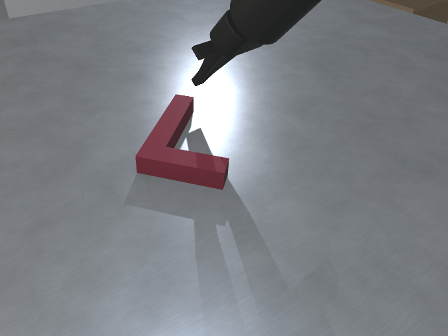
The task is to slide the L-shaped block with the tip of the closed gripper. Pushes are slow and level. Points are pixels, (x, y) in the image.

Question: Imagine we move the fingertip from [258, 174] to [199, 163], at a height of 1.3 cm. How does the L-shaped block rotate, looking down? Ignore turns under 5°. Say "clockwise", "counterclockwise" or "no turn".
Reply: clockwise
